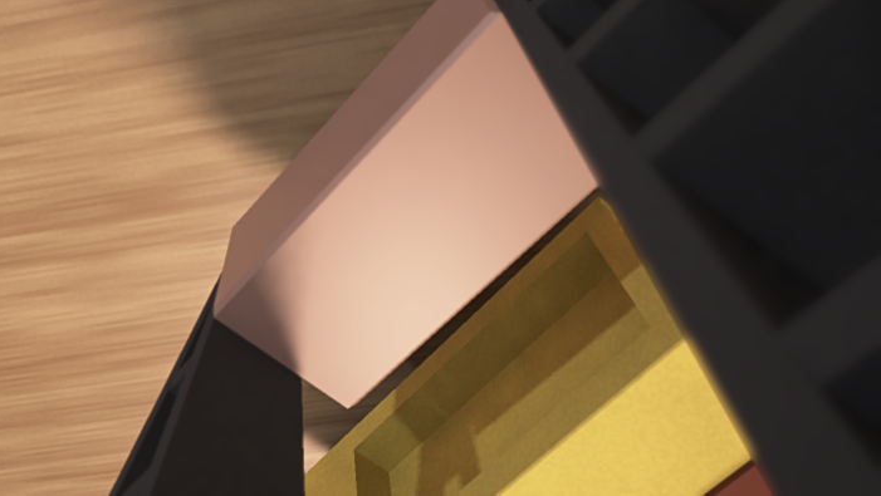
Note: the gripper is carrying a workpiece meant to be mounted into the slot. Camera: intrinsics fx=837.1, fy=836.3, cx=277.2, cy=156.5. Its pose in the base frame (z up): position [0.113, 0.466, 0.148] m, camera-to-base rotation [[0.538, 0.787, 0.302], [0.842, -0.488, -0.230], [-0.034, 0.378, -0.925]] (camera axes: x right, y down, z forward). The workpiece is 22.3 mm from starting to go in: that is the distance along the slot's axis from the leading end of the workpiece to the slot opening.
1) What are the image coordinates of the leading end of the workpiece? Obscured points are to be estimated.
[475, 242]
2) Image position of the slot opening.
[477, 398]
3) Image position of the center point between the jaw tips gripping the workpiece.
[383, 154]
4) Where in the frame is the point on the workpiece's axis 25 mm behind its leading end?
[351, 147]
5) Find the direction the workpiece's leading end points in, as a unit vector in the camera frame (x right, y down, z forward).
[0.78, 0.59, 0.21]
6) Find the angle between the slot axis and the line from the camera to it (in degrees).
58 degrees
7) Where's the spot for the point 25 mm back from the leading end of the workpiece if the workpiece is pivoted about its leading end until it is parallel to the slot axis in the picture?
[351, 147]
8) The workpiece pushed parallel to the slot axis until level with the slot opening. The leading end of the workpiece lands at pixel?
[576, 320]
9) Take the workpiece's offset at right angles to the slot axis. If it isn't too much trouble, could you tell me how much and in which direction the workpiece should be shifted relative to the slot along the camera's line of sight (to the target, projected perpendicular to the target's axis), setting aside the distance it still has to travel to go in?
9.8 mm away from the camera
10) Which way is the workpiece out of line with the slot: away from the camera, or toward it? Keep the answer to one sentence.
It is out of line toward the camera.
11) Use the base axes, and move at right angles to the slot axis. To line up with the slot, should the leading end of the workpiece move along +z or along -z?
-z
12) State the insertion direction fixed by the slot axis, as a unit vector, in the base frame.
[0.95, 0.33, 0.00]
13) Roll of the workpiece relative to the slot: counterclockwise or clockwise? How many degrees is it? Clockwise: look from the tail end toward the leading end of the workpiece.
clockwise, 3 degrees
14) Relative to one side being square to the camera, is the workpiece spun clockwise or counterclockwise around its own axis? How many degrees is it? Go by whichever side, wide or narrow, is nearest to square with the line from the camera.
clockwise, 18 degrees
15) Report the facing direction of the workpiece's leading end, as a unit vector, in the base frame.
[0.95, 0.33, 0.00]
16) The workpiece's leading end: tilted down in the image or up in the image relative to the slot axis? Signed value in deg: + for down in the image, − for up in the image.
0
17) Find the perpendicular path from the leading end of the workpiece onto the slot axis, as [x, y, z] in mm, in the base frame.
[7.2, -21.0, -2.3]
